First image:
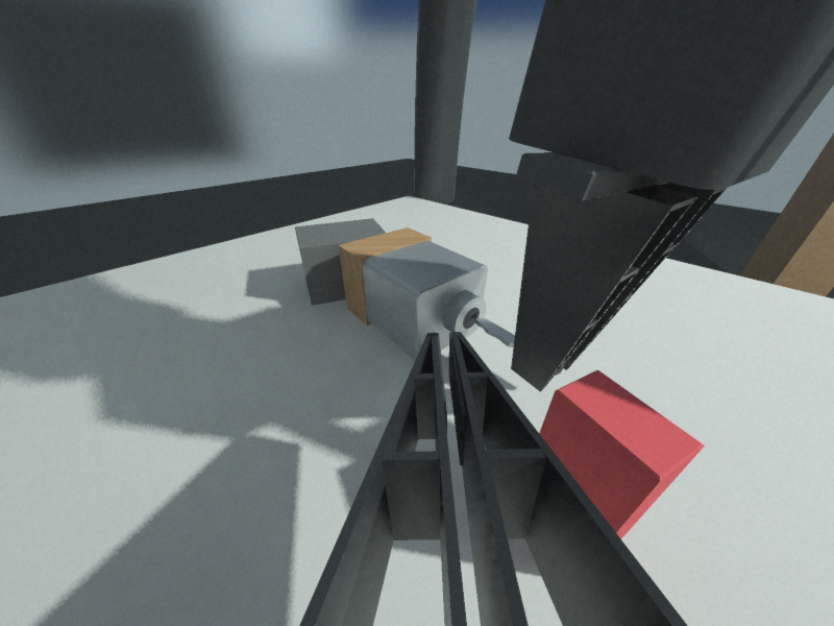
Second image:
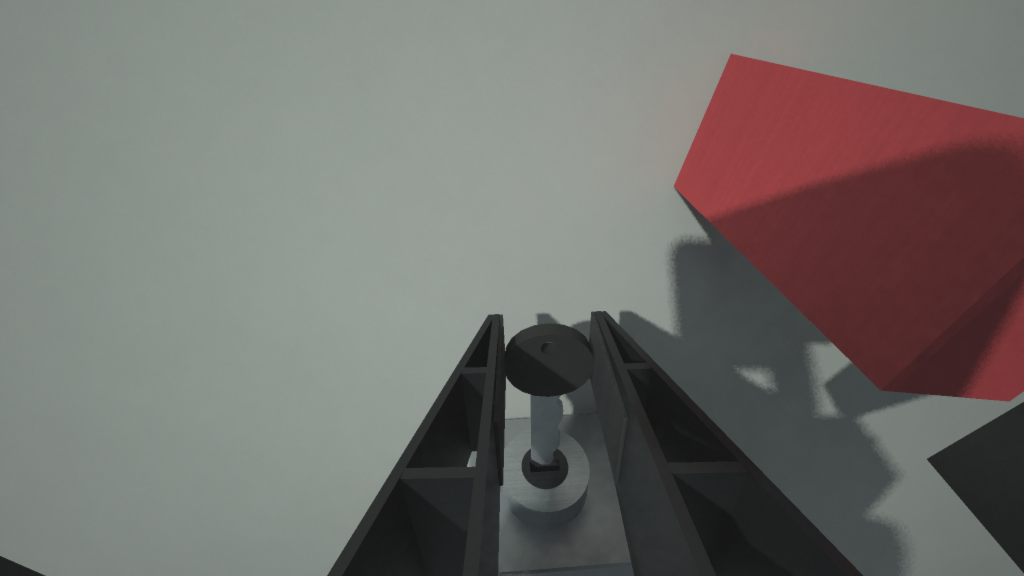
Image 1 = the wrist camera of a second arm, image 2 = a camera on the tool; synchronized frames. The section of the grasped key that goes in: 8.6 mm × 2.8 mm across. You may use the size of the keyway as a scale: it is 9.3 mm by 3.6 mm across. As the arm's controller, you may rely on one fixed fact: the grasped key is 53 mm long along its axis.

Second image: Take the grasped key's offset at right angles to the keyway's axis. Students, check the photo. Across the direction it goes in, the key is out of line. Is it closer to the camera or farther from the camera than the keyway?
Closer
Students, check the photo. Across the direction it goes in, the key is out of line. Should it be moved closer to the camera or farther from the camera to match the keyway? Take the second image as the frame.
Farther
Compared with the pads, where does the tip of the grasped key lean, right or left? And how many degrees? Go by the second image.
0°
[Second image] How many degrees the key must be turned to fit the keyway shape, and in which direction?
3° counterclockwise
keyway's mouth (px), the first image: [471, 318]
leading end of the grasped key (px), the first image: [477, 320]
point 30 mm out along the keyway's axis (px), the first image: [513, 343]
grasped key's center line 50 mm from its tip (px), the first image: [555, 366]
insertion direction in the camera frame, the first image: [-0.64, -0.43, 0.64]
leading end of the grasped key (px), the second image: [545, 460]
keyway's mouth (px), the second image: [544, 466]
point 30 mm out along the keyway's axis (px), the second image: [546, 404]
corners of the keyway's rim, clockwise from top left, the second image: [529, 461], [558, 459], [560, 470], [530, 472]
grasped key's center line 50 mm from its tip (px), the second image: [549, 338]
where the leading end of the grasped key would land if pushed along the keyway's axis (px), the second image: [545, 468]
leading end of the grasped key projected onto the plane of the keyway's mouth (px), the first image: [471, 317]
